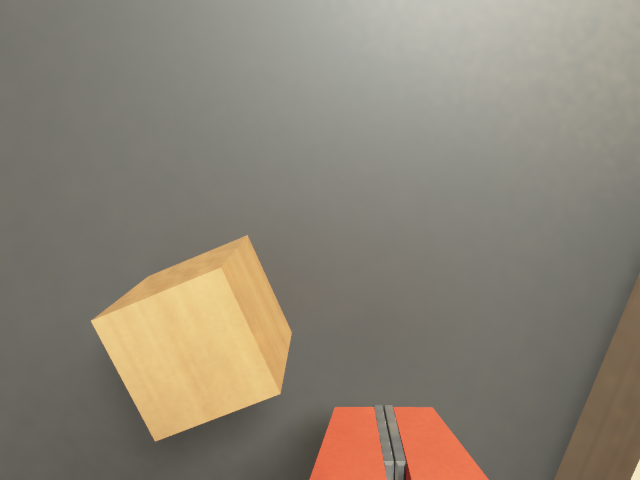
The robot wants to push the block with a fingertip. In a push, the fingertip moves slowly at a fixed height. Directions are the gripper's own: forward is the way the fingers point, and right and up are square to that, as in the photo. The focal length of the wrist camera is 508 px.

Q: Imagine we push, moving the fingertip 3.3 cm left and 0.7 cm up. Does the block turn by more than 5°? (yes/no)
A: yes

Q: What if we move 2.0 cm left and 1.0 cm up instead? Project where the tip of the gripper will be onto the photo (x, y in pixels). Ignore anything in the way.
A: [275, 379]
